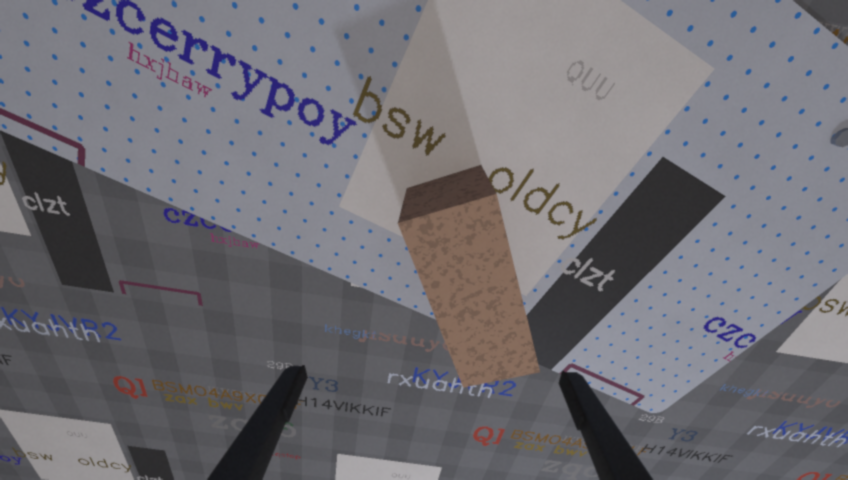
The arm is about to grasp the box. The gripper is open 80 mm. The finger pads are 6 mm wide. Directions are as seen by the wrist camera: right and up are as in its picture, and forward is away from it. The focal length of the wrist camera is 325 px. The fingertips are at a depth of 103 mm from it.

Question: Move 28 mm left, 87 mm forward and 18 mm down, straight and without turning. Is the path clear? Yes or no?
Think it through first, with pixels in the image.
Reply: Path of the gripper's tip: (431, 373) to (381, 342)
Height above the table: 101 mm to 32 mm
After 71 mm, a finger hits the box at (467, 345).
Answer: No
